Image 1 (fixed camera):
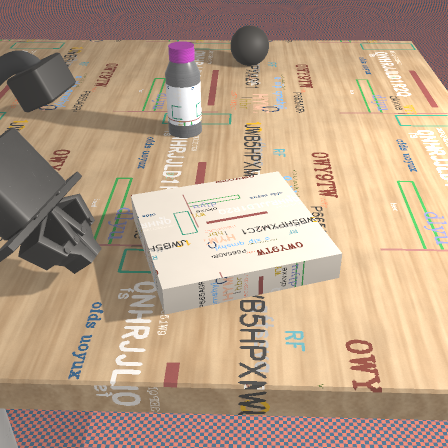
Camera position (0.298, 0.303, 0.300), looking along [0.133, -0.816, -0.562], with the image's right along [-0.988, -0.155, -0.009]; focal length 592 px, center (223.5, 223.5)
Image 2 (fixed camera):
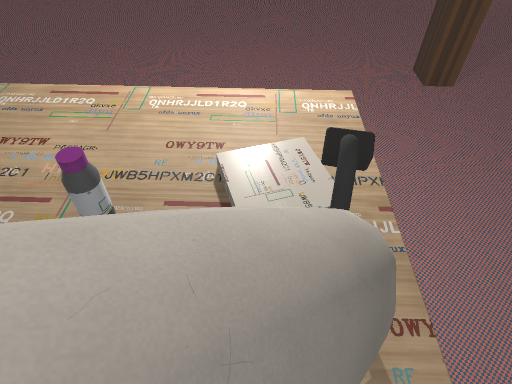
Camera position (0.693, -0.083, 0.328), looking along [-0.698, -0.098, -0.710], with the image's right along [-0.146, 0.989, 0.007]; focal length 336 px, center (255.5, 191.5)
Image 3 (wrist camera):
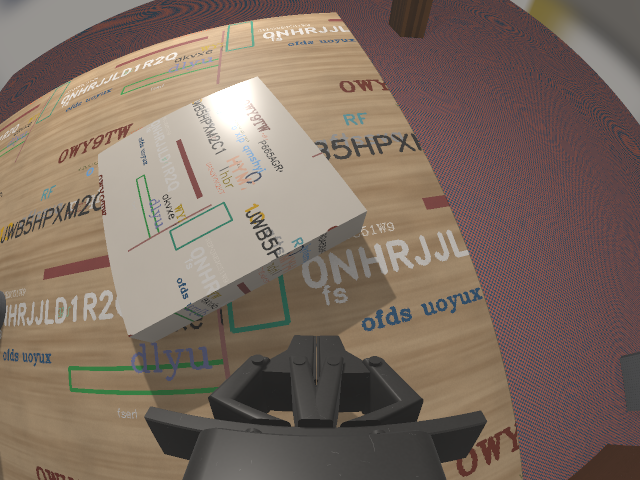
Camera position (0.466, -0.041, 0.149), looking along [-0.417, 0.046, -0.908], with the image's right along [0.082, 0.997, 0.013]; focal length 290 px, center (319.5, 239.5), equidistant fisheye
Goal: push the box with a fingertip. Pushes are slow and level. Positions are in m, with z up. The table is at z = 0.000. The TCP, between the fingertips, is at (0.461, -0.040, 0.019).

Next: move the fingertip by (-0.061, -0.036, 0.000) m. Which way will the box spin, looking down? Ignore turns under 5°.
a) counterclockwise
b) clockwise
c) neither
c

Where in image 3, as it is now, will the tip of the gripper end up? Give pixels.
(237, 236)

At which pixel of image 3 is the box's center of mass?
(204, 184)
